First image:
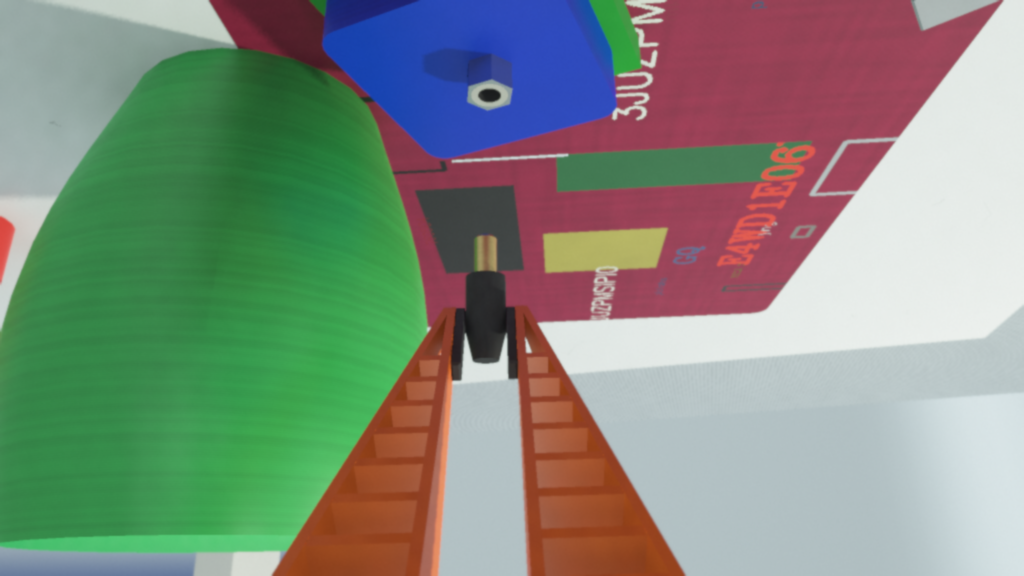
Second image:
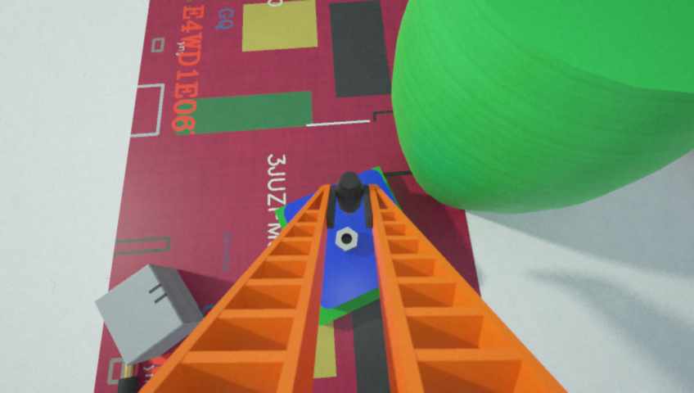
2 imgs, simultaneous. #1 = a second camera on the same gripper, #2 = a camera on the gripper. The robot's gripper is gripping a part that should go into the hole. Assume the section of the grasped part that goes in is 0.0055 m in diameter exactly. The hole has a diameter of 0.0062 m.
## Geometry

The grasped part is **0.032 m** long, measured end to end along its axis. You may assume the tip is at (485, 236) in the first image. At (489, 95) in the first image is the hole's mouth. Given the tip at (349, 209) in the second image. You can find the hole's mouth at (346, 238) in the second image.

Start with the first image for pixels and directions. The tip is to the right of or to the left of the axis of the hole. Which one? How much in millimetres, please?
left, 1.5 mm

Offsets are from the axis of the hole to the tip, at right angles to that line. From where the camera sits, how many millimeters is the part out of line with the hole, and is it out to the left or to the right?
1.5 mm, to the left
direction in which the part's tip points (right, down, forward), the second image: [0.00, 0.36, 0.93]
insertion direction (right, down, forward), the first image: [-0.02, -0.93, 0.37]

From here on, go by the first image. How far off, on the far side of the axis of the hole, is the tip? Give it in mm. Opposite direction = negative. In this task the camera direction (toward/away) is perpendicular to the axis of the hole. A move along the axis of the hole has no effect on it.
5.8
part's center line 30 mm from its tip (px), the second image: (349, 182)
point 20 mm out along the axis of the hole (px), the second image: (346, 231)

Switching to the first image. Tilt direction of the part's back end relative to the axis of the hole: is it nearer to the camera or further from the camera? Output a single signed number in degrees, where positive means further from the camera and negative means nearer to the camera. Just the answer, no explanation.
3

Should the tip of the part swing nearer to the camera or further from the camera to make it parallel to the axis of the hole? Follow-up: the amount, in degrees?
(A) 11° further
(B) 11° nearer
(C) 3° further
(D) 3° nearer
C
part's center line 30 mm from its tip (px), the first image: (485, 351)
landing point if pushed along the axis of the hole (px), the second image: (349, 228)
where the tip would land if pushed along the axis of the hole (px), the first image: (484, 108)
